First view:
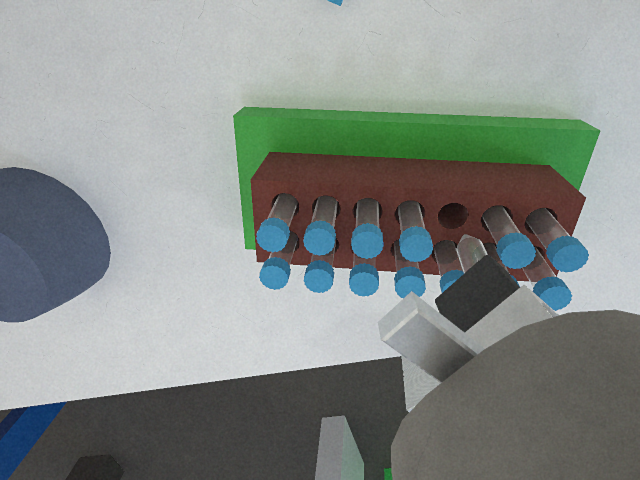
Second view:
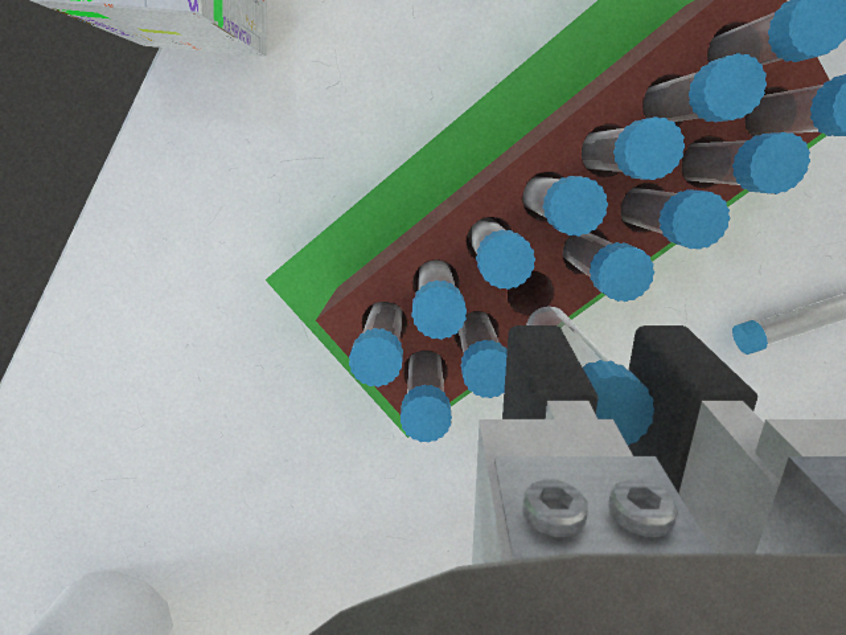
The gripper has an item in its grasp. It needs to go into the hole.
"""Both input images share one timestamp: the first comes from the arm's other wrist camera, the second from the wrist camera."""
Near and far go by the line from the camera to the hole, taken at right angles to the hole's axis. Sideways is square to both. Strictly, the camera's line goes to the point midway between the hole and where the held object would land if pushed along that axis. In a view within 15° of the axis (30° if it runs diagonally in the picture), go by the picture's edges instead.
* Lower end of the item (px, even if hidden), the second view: [539, 316]
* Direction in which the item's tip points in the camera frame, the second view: [0.00, -0.27, 0.96]
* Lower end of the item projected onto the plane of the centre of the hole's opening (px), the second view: [525, 297]
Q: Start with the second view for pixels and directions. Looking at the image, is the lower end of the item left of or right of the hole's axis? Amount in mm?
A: Left, 1.3 mm
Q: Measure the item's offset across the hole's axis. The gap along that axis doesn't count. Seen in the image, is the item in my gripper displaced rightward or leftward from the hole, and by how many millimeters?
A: Leftward, 1.3 mm
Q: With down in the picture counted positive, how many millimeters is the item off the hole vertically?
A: 1.3 mm
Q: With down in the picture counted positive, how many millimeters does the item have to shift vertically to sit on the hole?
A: -1.3 mm
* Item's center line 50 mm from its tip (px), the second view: [597, 391]
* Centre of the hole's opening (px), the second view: [530, 293]
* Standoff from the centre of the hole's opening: 20.4 mm
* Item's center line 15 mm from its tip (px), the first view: [472, 255]
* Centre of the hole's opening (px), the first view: [452, 216]
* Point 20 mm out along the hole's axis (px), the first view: [460, 236]
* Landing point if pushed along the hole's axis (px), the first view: [456, 216]
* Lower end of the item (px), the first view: [465, 237]
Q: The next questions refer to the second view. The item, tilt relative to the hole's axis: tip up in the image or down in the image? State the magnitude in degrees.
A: Down, 1 degree
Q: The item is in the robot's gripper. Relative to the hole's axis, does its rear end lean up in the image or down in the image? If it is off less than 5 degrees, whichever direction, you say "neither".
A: neither
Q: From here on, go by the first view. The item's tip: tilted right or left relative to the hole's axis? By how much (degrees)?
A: Right, 1 degree
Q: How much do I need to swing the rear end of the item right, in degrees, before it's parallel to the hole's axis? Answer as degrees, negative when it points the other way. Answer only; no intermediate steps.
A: 1
